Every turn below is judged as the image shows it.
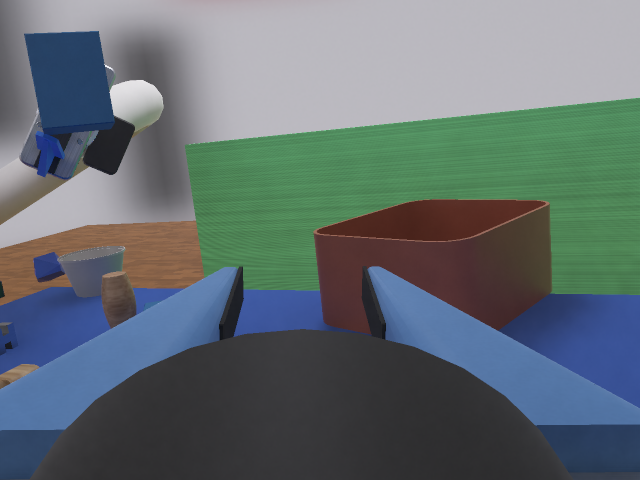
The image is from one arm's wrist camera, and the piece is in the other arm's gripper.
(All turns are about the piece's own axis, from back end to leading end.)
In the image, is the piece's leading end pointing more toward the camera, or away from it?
toward
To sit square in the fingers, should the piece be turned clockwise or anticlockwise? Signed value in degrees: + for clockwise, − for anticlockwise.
+32
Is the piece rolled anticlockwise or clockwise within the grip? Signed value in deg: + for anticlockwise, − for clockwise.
+32
